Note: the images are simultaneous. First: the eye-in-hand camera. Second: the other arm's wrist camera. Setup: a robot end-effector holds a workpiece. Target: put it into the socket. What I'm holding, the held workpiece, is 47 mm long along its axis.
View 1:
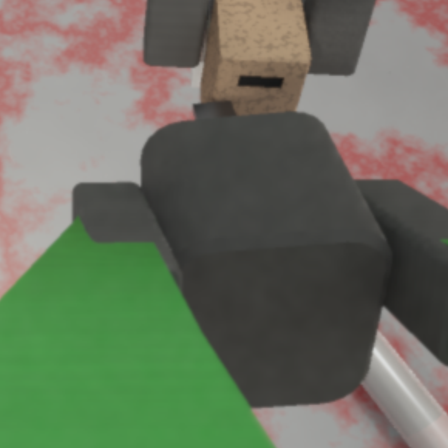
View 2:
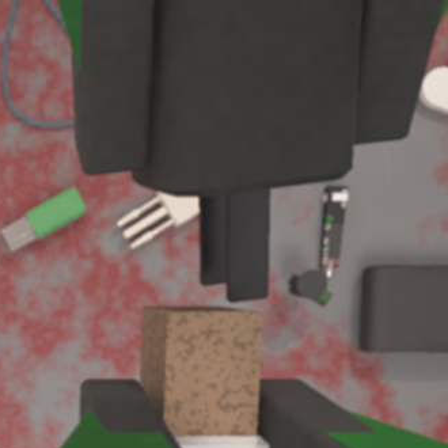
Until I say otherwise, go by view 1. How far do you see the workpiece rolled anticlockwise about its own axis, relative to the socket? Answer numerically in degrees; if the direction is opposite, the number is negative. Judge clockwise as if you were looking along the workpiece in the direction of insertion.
5
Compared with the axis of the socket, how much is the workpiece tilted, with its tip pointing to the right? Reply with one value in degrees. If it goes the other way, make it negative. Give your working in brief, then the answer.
Tip at (209, 137)
30 mm back along its center line: (245, 249)
If it were straight, that would be at (216, 278)
The difference has a component of 31.9 px to the right
At about 7.08 px/mm, that's 31.9 / 7.08 = 4.5 mm
Its back end leans asin(4.5 / 30) = 9° that way, so its tip points to the left
Answer: -9
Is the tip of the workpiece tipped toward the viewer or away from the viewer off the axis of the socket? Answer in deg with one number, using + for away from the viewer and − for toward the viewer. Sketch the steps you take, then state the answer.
If it were straight, the workpiece would be seen about 44° from end-on
It's seen about 34° from end-on
Its back end leans 44 - 34 = 10° toward the viewer, so its tip points away from the viewer
Answer: 10
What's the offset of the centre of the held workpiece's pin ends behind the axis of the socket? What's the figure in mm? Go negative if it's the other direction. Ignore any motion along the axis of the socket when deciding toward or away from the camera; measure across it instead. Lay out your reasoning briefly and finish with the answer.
View 1: tip at (209, 137), socket at (253, 110)
View 2: tip at (232, 291), socket at (197, 308)
Let g be the gap along the axis, d the offset away from view 1's camera, and s the offset to the right in view 1
s ≈ -7.5 mm
In view 1 it looks 3.5 mm out along the axis: 0.68 g + 0.73 d + 0.03 s = 3.5
In view 2 it looks 2.9 mm out along the axis: 1.0 g + 0.03 d - 0.02 s = 2.9
Solving: g = 2.7 mm, d = 2.6 mm
Answer: 2.6
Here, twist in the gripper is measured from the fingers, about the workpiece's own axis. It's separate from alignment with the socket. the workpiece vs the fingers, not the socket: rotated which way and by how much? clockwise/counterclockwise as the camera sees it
counterclockwise, 5°
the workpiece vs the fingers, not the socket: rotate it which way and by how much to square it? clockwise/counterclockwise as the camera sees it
clockwise, 5°
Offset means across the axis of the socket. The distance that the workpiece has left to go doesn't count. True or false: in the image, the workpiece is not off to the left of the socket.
False
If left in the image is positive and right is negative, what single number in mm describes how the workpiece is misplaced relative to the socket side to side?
+7.5 mm
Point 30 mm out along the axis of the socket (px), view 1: (267, 250)
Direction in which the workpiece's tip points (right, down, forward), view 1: [0.00, -0.61, 0.79]
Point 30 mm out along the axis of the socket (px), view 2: (205, 113)
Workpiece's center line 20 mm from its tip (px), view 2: (232, 166)
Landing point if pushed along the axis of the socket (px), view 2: (231, 307)
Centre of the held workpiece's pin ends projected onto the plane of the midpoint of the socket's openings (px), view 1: (209, 126)
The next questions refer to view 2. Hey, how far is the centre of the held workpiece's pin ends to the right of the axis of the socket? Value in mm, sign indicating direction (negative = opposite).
5.5
